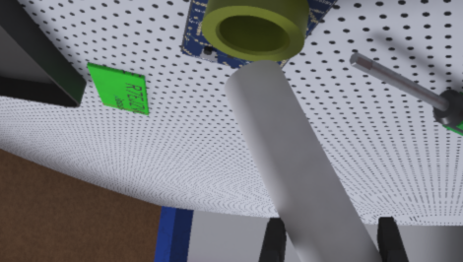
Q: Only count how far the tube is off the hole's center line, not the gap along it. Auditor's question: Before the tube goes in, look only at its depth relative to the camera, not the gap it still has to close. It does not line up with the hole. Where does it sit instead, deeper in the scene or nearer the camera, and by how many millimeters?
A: Deeper in the scene, 13 mm
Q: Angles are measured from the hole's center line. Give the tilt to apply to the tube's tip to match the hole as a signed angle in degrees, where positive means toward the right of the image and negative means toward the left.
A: +29°
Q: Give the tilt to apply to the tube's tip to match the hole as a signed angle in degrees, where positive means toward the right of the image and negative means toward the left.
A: +29°
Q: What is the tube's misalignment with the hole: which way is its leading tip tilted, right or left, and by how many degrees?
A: Left, 29 degrees
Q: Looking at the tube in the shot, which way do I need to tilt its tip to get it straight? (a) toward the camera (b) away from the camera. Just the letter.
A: a
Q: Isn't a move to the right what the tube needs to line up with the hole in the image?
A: No
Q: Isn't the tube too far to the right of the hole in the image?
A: Yes
